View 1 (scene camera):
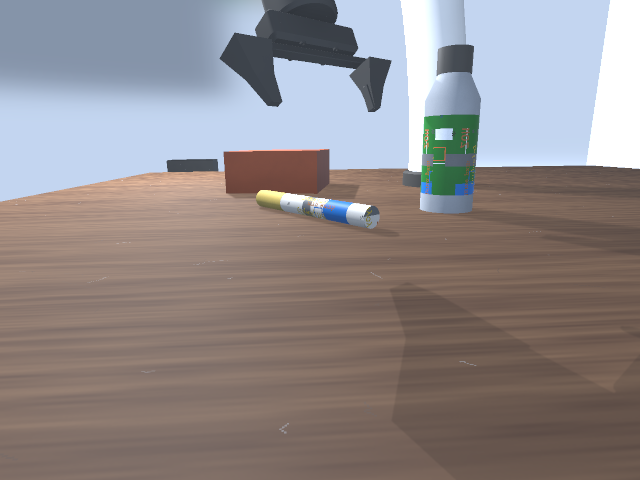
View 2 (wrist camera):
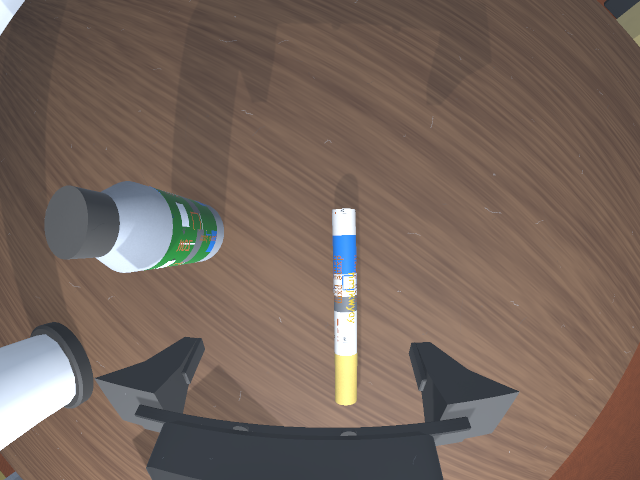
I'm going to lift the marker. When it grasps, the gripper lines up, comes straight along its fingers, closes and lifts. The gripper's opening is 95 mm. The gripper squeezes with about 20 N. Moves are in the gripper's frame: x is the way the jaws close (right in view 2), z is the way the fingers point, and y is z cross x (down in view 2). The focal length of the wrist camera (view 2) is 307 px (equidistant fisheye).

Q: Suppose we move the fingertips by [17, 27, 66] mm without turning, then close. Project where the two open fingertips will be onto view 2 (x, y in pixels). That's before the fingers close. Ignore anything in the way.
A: [267, 307] and [407, 307]

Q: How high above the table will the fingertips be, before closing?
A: 15 mm

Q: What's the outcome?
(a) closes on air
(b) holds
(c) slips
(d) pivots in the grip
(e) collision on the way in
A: c
